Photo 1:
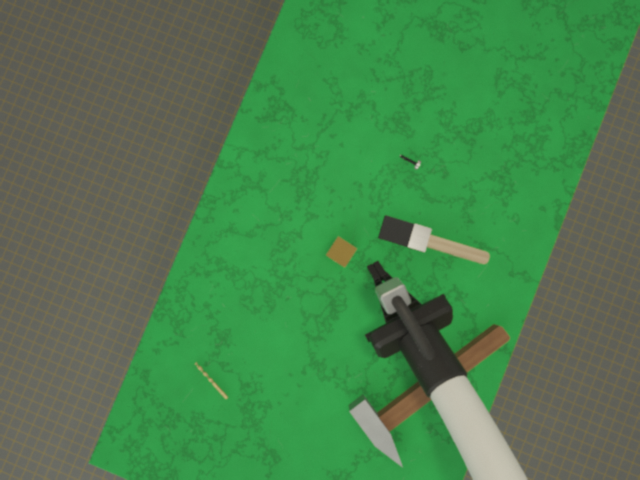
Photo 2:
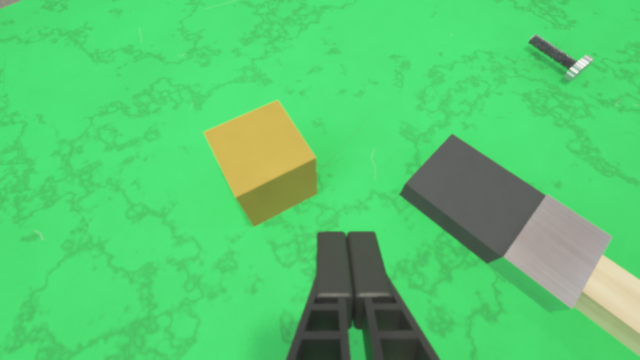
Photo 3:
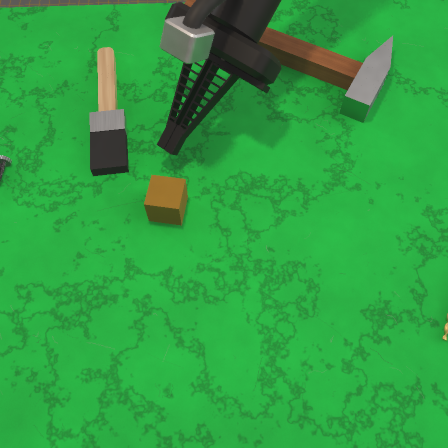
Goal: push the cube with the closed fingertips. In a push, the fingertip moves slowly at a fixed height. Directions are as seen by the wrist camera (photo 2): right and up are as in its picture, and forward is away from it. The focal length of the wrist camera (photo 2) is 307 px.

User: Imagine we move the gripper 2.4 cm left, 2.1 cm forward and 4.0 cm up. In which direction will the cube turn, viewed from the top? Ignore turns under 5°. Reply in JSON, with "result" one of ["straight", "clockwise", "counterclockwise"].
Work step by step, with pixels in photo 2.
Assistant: The push goes from (345, 246) to (280, 134).
In photo 2, it goes mostly up.
The center of mass is at (265, 165). Projected to the push's height, it's at (260, 151).
The push's line passes right of the center of mass.
Pushing up, right of the center of mass, turns it counterclockwise.
Answer: {"result": "counterclockwise"}
